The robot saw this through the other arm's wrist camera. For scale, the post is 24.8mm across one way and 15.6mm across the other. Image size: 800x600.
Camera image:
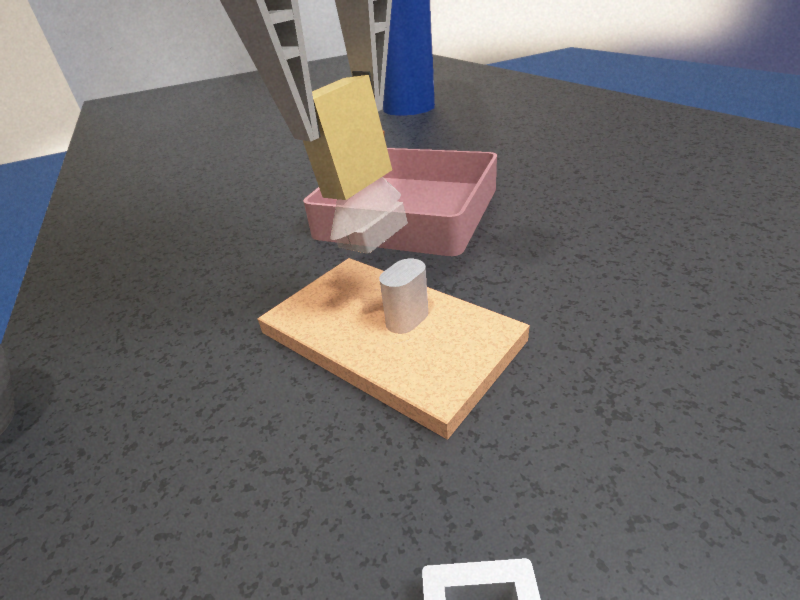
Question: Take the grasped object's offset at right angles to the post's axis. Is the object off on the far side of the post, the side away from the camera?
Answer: Yes
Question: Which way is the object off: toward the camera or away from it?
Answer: Away from the camera, 13.2 mm.
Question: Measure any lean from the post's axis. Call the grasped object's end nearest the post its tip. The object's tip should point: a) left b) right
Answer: a
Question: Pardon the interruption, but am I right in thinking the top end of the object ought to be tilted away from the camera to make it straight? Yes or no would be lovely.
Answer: No
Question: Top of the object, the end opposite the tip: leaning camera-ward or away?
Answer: Away
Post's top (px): (402, 272)
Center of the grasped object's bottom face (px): (373, 235)
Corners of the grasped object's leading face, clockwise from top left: (337, 247), (378, 218), (409, 222), (368, 254)
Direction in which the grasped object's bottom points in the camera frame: [0.23, 0.80, 0.55]
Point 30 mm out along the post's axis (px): (396, 212)
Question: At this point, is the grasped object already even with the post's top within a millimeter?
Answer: No
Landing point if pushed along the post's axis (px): (377, 260)
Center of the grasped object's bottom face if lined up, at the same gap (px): (399, 246)
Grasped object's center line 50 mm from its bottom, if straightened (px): (358, 125)
